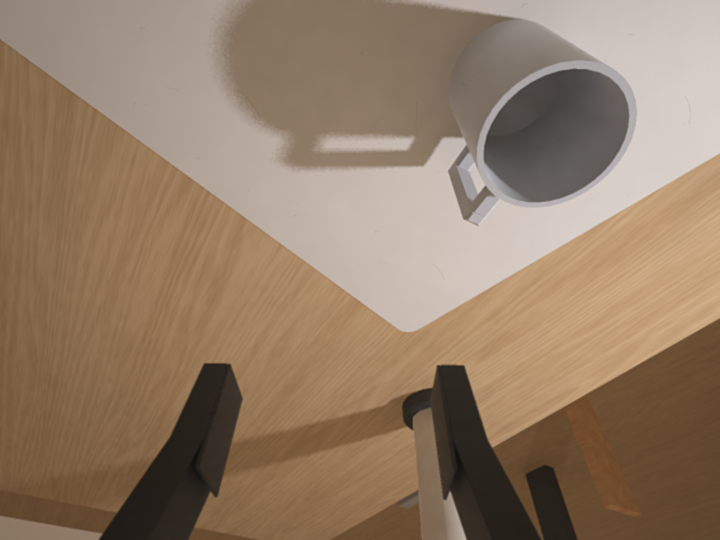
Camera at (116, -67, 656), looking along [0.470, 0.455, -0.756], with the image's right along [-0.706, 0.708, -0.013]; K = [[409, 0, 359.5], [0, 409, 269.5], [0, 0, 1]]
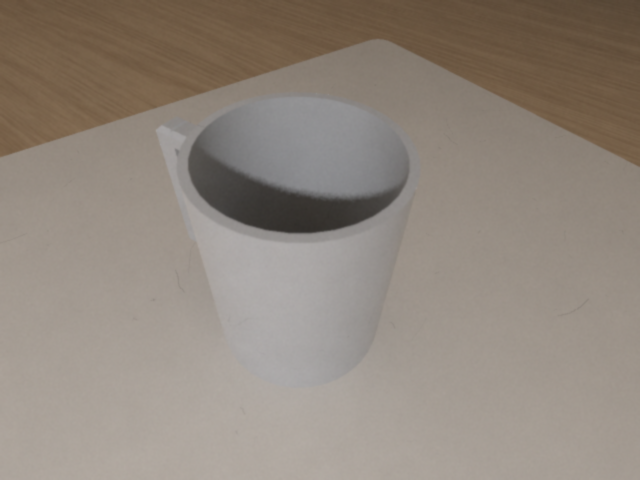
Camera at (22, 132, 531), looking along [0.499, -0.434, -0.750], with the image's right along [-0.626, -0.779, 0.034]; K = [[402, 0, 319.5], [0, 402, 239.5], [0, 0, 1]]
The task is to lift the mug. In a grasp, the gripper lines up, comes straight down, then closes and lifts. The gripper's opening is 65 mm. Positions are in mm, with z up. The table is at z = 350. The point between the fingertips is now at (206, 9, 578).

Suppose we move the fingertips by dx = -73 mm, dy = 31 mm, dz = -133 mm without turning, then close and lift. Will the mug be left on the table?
No.

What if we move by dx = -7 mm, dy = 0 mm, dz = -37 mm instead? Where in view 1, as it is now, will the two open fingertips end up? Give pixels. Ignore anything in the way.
(269, 294) and (434, 295)

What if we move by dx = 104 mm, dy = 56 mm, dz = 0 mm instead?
(215, 507) and (341, 509)

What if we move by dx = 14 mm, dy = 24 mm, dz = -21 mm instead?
(280, 376) and (437, 377)

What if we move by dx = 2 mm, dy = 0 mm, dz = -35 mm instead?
(255, 308) and (418, 309)
